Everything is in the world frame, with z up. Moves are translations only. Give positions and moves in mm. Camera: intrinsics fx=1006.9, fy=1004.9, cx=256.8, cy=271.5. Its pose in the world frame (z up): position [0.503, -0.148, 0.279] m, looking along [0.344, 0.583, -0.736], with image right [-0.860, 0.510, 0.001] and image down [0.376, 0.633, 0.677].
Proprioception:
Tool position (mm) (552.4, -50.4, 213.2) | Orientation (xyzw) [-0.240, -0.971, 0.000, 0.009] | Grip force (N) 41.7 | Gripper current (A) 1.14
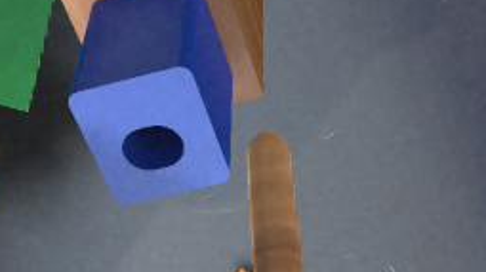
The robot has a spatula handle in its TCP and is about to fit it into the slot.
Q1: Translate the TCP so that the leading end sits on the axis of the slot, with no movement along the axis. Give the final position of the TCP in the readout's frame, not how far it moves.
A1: (574.7, -56.2, 213.2)
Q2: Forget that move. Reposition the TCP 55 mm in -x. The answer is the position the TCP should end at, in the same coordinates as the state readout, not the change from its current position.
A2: (497.4, -50.4, 213.2)
